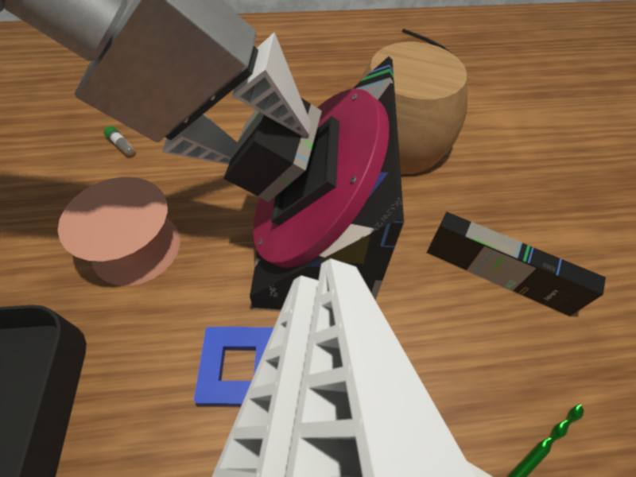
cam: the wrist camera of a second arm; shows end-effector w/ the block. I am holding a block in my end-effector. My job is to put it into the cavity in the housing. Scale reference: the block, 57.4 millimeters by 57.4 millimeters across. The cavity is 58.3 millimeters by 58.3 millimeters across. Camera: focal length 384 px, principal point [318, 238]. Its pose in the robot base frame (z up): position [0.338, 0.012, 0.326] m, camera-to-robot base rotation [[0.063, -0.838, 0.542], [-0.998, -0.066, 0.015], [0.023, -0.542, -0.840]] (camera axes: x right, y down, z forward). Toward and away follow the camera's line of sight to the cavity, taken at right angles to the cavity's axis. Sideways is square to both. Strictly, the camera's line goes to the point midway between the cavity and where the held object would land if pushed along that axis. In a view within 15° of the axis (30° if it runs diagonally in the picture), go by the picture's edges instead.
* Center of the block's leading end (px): [294, 158]
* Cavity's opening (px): [300, 169]
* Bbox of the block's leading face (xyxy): [268, 111, 322, 202]
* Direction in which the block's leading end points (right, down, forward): [0.82, 0.41, 0.41]
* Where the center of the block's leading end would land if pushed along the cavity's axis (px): [301, 162]
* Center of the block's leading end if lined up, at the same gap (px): [293, 164]
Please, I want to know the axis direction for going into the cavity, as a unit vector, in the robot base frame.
[0.00, -0.77, -0.63]
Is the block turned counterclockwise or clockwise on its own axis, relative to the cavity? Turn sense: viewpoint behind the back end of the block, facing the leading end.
Clockwise
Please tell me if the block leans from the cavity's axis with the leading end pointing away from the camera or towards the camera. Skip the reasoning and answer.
Towards
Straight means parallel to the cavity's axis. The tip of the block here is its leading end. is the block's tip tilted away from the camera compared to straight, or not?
no
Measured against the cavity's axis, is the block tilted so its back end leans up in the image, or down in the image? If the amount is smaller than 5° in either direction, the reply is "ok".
ok
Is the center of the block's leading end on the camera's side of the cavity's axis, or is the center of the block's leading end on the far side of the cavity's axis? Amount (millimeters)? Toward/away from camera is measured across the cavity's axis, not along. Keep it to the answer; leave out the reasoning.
Far side, 5 mm
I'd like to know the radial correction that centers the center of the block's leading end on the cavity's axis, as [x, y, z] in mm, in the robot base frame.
[-6.9, 0.1, -0.1]
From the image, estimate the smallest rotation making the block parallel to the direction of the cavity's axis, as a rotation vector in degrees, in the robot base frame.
[6, -3, 3]
